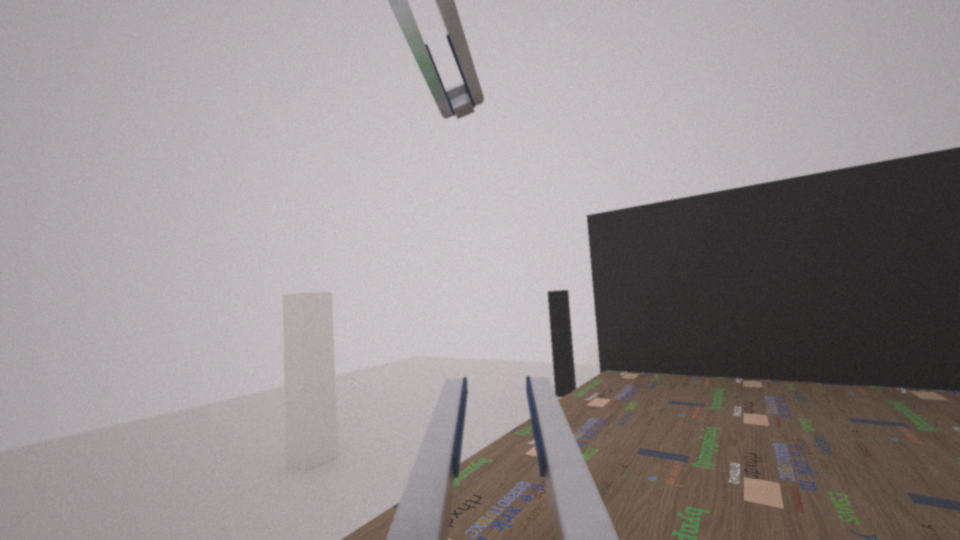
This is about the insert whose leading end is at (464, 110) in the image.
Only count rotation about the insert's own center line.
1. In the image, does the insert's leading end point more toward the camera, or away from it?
toward
